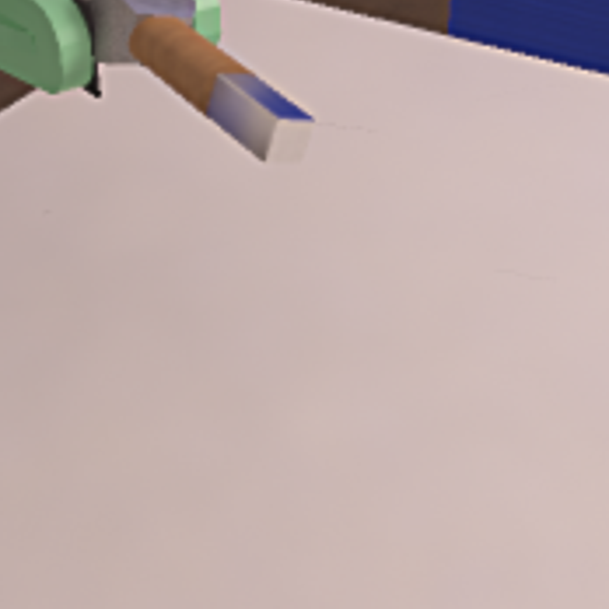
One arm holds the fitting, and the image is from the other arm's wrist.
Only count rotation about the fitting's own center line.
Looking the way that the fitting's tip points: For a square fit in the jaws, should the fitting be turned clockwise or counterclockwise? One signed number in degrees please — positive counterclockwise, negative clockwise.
-17
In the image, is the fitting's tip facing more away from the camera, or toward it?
Toward
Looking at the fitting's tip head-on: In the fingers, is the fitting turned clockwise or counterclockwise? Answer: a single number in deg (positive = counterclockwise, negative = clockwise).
-17
